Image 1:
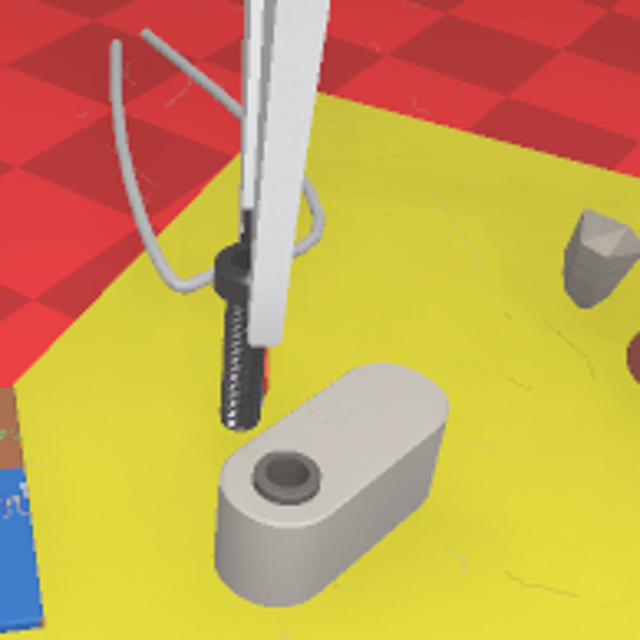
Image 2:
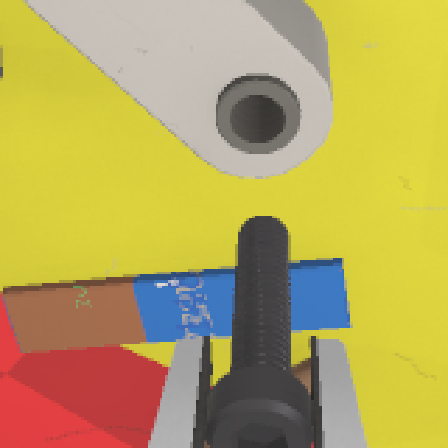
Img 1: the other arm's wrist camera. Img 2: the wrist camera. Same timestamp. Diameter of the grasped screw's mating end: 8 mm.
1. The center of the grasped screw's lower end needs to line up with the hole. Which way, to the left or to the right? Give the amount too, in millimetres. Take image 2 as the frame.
left, 1.7 mm

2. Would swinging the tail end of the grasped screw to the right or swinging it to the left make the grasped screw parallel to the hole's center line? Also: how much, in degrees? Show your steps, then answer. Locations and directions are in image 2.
Leading end at [263, 234]
30 mm back along its center line: [260, 391]
If it were straight, that would be at [258, 388]
The difference has a component of 1.9 px to the right
At about 8.23 px/mm, that's 1.9 / 8.23 = 0.2 mm
Its tail end leans asin(0.2 / 30) = 0° that way
Final answer: 0°

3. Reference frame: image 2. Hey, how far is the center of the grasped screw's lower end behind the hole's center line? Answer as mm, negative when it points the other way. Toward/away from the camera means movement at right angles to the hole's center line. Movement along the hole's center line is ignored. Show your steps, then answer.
Image 2: leading end at [263, 234], hole at [257, 119]
Image 1: leading end at [239, 419], hole at [287, 472]
Let g be the gap along the axis, d the offset away from image 2's camera, and s the offset to the right in image 2
s ≈ 1.7 mm
In image 2 it looks 17.4 mm out along the axis: 0.5 g + 0.86 d - 0.01 s = 17.4
In image 1 it looks 9.2 mm out along the axis: 0.72 g - 0.11 d - 0.68 s = 9.2
Solving: g = 16.1 mm, d = 10.9 mm
Final answer: 10.9

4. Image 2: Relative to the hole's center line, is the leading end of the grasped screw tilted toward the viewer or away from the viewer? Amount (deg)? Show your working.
If it were straight, the grasped screw would be seen about 37° from end-on
It's seen about 38° from end-on
Its tail end leans 38 - 37 = 1° away from the viewer, so its leading end points toward the viewer
Final answer: toward, 1°

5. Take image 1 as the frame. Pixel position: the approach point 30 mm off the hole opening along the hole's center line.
[302, 358]

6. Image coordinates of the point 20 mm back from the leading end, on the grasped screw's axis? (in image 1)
[244, 338]

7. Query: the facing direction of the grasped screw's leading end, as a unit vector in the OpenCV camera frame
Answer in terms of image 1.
[-0.05, 0.71, 0.70]

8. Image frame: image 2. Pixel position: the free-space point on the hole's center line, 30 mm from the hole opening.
[251, 233]

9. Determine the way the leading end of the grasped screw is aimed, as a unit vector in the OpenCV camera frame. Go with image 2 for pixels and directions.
[0.05, -0.43, 0.90]

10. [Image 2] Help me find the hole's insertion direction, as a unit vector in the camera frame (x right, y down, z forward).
[0.06, -0.41, 0.91]

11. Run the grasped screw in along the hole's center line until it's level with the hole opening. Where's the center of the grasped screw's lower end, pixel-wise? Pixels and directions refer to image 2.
[265, 176]

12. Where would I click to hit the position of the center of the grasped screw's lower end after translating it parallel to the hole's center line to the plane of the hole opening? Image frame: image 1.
[234, 477]
